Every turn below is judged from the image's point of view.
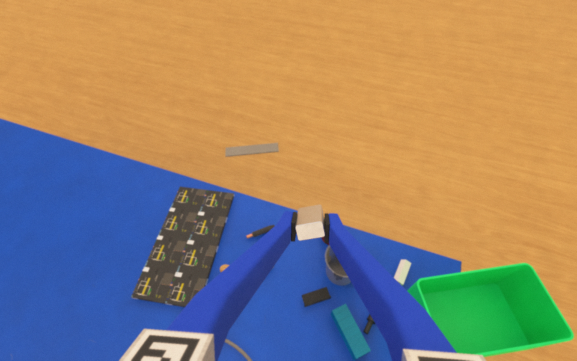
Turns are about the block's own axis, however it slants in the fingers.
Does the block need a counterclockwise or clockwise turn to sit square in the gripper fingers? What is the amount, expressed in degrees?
Clockwise, 13°
